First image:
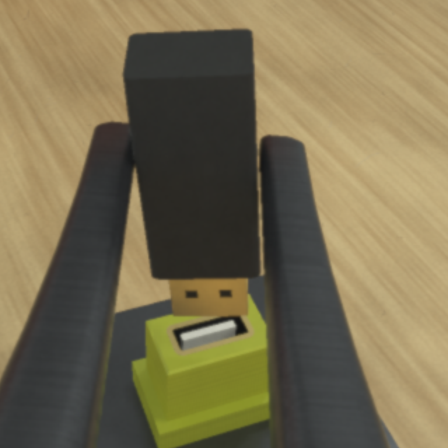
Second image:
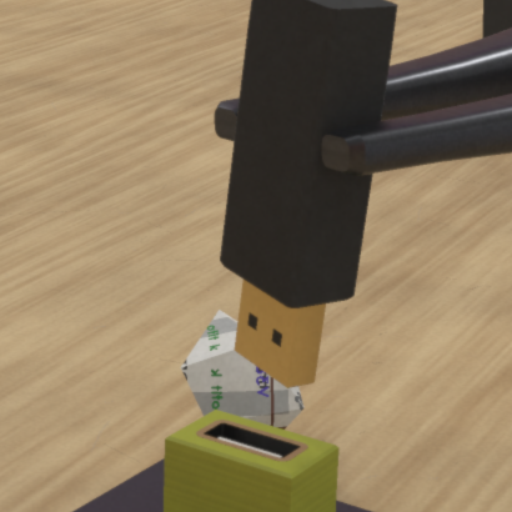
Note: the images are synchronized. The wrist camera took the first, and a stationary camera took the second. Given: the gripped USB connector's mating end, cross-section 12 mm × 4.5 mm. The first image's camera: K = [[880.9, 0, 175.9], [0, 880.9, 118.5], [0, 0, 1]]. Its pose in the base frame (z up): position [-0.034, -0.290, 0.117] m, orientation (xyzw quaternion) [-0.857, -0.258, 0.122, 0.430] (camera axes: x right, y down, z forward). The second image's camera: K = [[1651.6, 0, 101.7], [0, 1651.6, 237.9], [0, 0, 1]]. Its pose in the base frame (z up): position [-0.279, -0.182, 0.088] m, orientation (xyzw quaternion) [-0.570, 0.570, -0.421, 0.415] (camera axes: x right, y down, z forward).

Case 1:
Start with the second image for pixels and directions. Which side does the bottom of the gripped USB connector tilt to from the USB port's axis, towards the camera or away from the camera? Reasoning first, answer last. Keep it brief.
If it were straight, the gripped USB connector would be seen about 68° from end-on
It's seen about 65° from end-on
Its tail end leans 68 - 65 = 3° towards the camera, so its bottom points away from the camera
Answer: Away
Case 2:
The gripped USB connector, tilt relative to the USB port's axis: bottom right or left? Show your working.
Bottom at (273, 367)
30 mm back along its center line: (303, 146)
If it were straight, that would be at (282, 141)
The difference has a component of 20.9 px right
At about 8.17 px/mm, that's 20.9 / 8.17 = 2.6 mm
Its tail end leans asin(2.6 / 30) = 5° that way, so its bottom points left
Answer: Left
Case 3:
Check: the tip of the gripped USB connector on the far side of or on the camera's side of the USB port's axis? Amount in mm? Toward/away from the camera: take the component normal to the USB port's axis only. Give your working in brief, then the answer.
The second image: bottom at (273, 367), USB port at (251, 440)
The first image: bottom at (210, 305), USB port at (210, 331)
Let g be the gap along the axis, d the offset away from the second image's camera, and s the offset to the right in the second image
s ≈ 2.4 mm
In the second image it looks 9.5 mm out along the axis: 0.91 g + 0.41 d = 9.5
In the first image it looks -0.1 mm across the axis (right is positive): 0.82 d - 0.58 s = -0.1
Solving: g = 9.7 mm, d = 1.6 mm
Answer: Far side, 1.6 mm
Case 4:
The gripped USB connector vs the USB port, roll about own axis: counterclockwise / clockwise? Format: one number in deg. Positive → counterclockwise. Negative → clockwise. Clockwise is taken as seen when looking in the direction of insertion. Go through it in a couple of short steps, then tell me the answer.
Across its bottom, its midline runs from (259, 369) to (287, 364)
Matched to the USB port, that would run from (264, 372) to (282, 362)
So it's rolled about 22° clockwise
Answer: -22
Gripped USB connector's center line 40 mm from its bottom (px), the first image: (194, 111)
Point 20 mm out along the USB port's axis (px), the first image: (214, 247)
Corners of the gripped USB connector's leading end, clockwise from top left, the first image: (174, 295), (248, 294), (248, 316), (173, 317)
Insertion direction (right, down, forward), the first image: [-0.01, 0.80, 0.60]
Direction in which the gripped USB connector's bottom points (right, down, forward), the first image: [0.08, 0.78, 0.63]
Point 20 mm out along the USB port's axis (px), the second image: (257, 295)
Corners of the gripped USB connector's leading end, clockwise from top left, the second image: (232, 351), (260, 346), (315, 383), (287, 389)
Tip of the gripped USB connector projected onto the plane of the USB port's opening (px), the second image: (270, 436)
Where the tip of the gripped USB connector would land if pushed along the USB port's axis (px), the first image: (208, 345)
